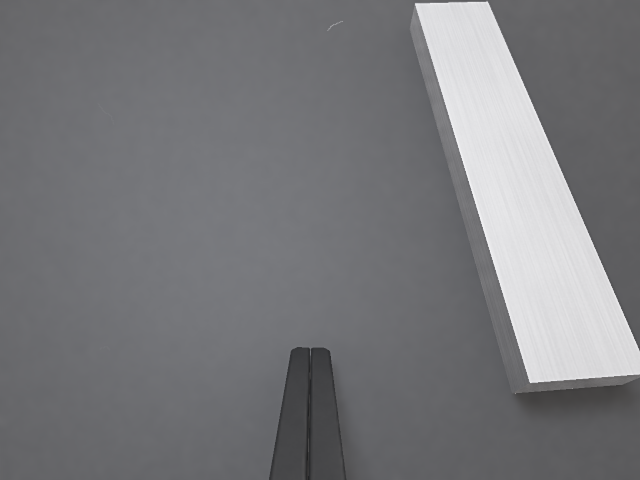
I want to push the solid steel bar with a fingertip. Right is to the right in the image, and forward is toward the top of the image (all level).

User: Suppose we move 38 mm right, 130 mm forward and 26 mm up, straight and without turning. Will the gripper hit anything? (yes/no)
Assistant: no

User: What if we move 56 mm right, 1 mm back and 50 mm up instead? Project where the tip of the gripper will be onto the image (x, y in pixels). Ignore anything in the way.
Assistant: (549, 292)

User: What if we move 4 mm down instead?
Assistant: (310, 355)
